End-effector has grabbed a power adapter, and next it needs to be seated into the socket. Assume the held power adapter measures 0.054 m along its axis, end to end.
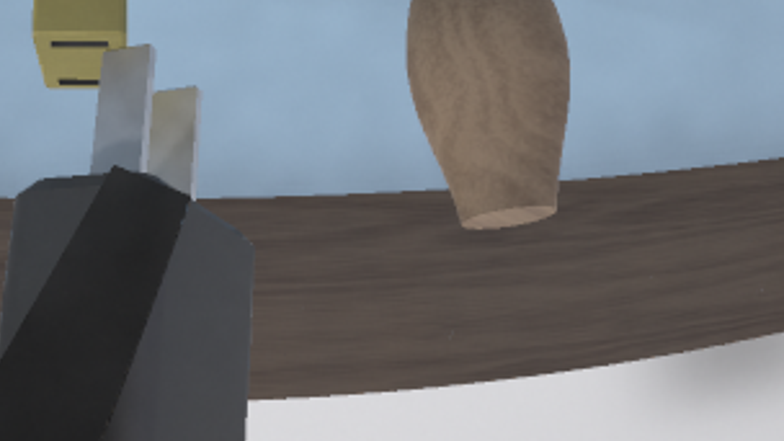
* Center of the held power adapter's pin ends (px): (154, 69)
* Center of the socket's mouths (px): (82, 64)
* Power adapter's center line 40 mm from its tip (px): (127, 402)
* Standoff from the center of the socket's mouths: 1 mm
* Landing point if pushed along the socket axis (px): (154, 63)

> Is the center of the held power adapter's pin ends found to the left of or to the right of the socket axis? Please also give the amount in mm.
Right, 9 mm

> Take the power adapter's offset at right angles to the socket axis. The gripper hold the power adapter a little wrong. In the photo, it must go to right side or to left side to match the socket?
Left side

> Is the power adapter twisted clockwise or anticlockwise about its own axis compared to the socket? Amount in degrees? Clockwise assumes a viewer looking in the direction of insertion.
Anticlockwise, 28°

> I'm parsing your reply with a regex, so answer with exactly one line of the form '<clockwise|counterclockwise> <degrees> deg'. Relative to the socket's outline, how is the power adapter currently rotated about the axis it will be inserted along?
counterclockwise 28 deg

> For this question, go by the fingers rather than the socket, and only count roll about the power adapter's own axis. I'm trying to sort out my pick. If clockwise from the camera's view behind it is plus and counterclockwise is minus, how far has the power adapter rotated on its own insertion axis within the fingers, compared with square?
-28°

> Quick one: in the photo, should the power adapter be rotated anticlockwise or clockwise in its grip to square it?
It should be rotated clockwise in its grip.

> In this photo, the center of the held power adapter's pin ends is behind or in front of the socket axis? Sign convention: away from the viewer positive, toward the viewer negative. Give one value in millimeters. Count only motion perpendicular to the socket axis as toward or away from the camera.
-1

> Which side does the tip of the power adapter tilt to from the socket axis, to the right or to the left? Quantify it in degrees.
Right, 5°

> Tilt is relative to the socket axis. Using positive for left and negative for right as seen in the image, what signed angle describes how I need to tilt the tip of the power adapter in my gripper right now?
5°

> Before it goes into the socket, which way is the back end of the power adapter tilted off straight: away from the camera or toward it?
The back end is tilted 3° toward the camera.
